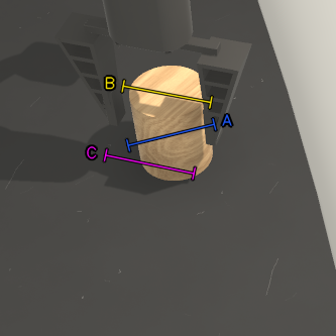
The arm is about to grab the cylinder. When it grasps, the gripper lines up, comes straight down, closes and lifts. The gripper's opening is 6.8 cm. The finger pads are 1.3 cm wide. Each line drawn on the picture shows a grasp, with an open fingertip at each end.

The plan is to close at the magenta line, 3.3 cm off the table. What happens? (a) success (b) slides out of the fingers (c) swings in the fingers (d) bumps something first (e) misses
e
